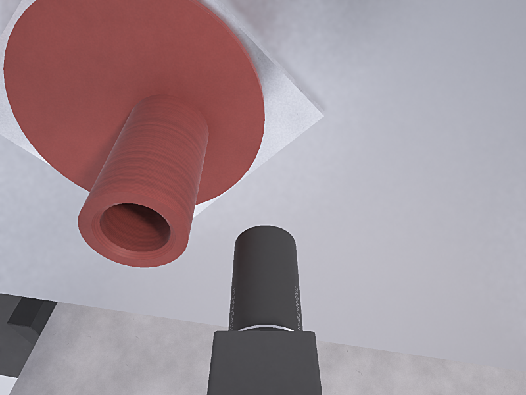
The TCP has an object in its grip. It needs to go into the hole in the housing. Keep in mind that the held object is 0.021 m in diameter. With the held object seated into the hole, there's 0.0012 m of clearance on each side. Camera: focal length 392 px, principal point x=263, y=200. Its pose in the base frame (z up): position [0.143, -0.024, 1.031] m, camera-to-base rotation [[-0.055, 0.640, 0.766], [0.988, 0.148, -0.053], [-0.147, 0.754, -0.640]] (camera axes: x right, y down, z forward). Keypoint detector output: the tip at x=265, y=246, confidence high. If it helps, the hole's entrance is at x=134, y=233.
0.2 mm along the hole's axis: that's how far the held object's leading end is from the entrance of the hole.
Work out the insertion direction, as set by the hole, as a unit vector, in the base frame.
[0.15, -0.14, -0.98]
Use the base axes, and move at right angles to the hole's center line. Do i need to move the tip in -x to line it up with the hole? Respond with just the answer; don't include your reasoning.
Yes
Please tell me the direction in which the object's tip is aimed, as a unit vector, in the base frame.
[0.15, -0.14, -0.98]
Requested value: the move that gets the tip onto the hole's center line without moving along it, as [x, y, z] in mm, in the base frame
[-3.7, -43.6, 5.6]
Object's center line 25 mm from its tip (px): x=265, y=309
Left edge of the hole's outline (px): x=97, y=228
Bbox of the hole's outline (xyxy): [98, 207, 169, 256]
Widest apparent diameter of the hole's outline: 73 px
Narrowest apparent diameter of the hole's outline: 47 px
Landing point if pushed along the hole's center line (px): x=265, y=245
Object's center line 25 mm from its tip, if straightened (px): x=265, y=309
